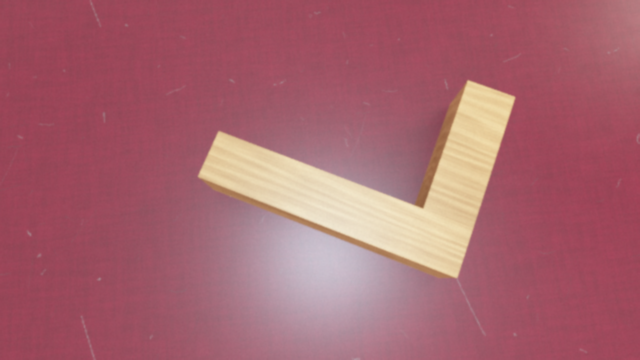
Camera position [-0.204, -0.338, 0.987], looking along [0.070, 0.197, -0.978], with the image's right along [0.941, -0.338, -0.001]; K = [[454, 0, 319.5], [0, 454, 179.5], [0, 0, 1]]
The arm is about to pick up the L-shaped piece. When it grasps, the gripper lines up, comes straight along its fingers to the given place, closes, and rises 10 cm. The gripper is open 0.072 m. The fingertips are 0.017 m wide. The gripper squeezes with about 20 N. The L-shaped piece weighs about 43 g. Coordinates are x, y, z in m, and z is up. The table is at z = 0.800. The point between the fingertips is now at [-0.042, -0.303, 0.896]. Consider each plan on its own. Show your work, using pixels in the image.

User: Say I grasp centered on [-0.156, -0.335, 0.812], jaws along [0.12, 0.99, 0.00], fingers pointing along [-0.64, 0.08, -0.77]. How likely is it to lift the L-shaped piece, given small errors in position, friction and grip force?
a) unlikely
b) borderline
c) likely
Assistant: Open fingertips: [410, 137] and [461, 320]
Their height above the table: 0.012 m
Way in: a finger hits the L-shaped piece at [470, 106].
Answer: a

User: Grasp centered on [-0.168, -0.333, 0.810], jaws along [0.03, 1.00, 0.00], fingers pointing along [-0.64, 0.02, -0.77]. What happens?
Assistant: Open fingertips: [372, 147] and [436, 323]
Their height above the table: 0.010 m
Way in: clear.
The fingers overlap it by 0.027 m from their tips.
Width at the pads: 0.045 m
Once gripped, the pads press on it about 20° from head-on.
Weight: about 43 g
Center of mass: [378, 190]
The pads can hold that.
Answer: It's held firmly, and lifts cleanly.
